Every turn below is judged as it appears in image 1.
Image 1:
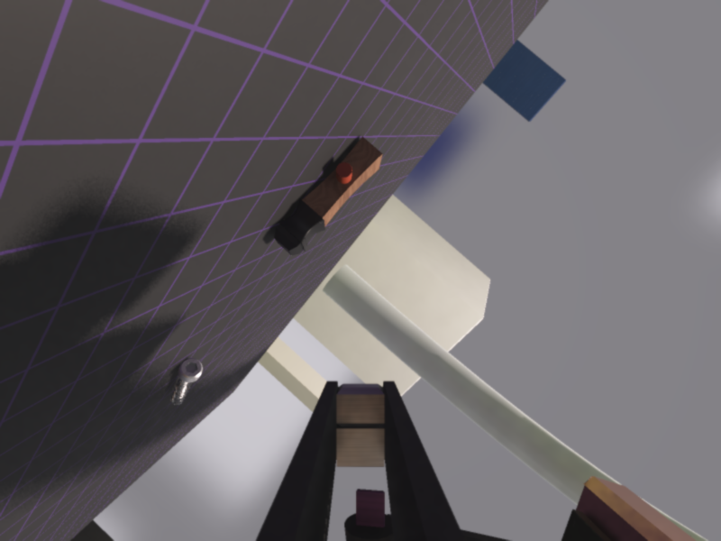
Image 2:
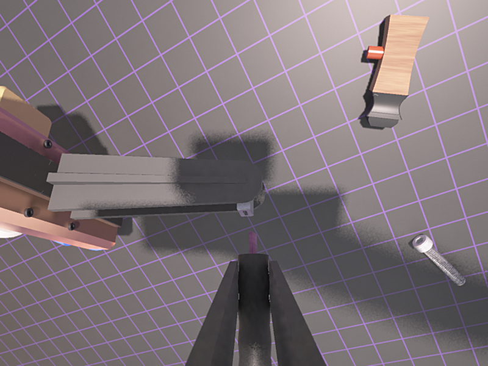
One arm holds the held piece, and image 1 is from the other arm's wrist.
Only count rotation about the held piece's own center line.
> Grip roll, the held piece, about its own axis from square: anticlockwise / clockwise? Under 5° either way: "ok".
clockwise
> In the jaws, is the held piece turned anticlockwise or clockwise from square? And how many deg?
15° clockwise
